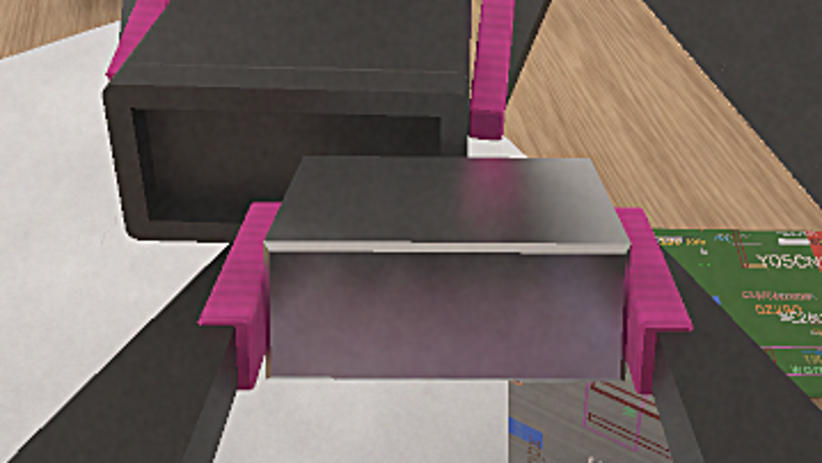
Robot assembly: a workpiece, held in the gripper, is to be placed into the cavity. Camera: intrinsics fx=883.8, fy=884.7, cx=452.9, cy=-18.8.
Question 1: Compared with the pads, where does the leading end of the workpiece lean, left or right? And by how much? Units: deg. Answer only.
0°

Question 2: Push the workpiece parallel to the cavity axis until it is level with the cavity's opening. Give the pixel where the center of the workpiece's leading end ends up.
(447, 197)

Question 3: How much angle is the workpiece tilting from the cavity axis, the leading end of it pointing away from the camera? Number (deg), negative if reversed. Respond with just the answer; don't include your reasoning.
+16

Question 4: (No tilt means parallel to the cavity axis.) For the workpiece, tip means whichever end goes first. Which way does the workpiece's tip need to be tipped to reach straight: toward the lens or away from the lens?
Toward the lens, by 16°.

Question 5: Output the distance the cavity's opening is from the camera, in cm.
15.2 cm

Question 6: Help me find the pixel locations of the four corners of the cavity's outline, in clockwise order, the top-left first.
(130, 108), (441, 116), (440, 229), (148, 220)

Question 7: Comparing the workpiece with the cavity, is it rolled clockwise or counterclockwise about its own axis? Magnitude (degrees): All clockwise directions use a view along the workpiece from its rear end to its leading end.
0°

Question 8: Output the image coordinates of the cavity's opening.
(289, 170)

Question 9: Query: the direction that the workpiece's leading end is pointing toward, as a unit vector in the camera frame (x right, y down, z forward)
[-0.01, -0.14, 0.99]

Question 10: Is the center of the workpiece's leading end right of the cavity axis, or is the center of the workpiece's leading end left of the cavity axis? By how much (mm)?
26 mm right

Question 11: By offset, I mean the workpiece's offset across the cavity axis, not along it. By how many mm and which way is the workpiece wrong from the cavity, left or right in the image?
26 mm right

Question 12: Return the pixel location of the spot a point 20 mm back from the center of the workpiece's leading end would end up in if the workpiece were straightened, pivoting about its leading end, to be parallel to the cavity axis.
(441, 300)

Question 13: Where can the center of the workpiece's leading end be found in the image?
(446, 210)
